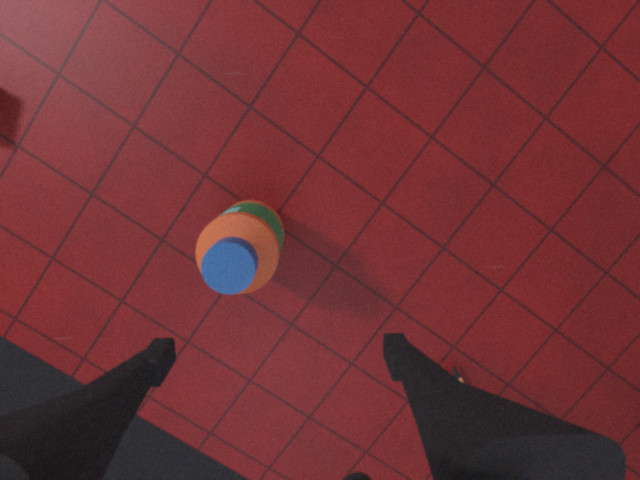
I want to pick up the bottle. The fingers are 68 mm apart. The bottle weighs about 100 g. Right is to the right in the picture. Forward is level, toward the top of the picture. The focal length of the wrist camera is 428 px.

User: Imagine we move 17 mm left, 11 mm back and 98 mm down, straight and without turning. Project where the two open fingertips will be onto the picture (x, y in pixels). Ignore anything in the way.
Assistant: (199, 286) and (321, 284)

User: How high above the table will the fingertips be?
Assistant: 81 mm

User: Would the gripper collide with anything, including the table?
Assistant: No.

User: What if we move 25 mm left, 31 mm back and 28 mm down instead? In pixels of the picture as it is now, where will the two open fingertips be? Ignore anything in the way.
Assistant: (140, 389) and (308, 385)

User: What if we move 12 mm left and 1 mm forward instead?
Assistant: (139, 348) and (347, 343)

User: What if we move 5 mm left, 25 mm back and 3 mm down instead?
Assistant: (168, 411) and (364, 406)

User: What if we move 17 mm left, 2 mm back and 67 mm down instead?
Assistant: (181, 289) and (322, 286)

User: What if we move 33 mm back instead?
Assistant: (182, 436) and (379, 431)

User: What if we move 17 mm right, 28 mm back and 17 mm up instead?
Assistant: (223, 458) and (445, 452)

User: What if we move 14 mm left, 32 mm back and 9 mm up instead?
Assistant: (130, 455) and (340, 449)

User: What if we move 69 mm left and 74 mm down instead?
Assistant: (79, 282) and (219, 279)
